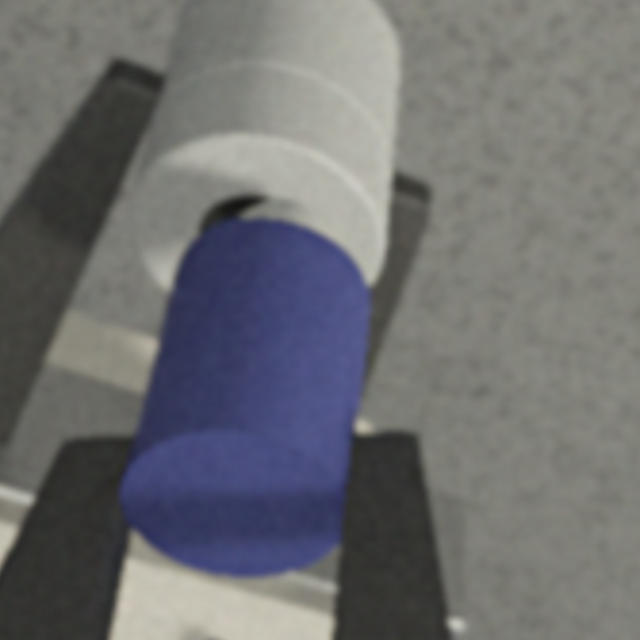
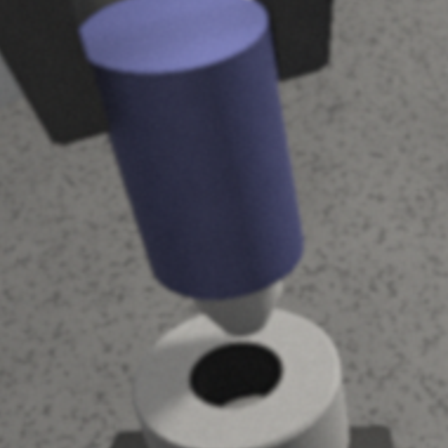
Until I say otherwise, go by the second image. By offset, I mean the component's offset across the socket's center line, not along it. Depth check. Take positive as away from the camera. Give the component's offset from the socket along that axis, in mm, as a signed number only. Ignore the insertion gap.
+5.2
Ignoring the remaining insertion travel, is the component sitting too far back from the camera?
Yes.
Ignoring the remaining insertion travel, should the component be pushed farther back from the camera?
No.
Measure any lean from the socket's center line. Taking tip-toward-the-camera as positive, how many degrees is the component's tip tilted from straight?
2.3 degrees
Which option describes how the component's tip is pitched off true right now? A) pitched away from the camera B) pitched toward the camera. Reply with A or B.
B
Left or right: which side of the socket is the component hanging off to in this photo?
right
